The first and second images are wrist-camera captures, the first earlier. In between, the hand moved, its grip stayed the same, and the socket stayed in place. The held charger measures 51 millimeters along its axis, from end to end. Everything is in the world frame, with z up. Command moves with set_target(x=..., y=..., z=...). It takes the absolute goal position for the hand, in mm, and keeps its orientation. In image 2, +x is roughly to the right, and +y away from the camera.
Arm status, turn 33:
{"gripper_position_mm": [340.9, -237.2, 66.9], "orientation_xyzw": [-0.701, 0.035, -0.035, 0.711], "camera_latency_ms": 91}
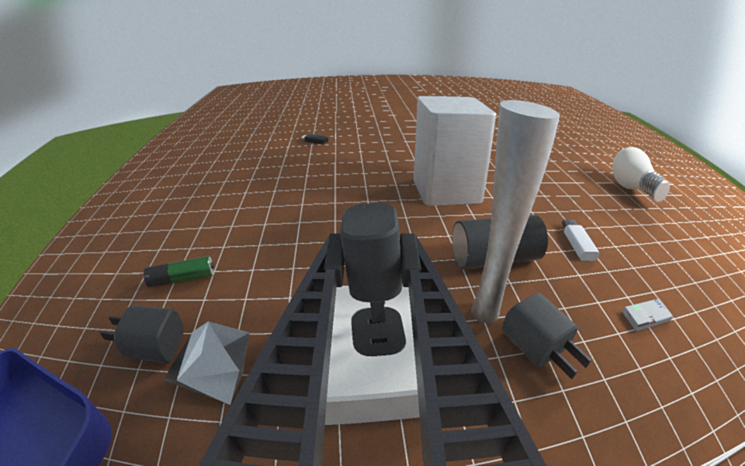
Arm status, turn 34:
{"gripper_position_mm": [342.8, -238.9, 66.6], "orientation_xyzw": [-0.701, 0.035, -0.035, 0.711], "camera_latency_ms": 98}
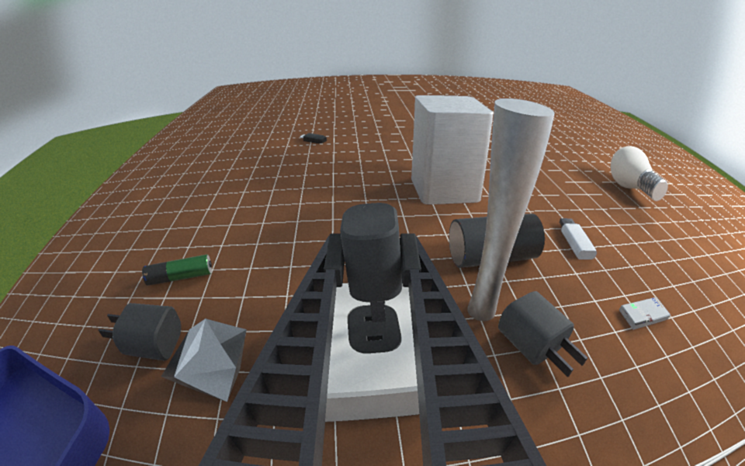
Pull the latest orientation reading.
[-0.701, 0.035, -0.035, 0.711]
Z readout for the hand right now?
66.6
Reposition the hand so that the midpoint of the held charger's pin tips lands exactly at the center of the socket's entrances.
set_target(x=340.0, y=-241.7, z=59.0)
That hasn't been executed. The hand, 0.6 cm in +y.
set_target(x=342.8, y=-232.9, z=66.6)
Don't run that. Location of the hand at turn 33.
[340.9, -237.2, 66.9]
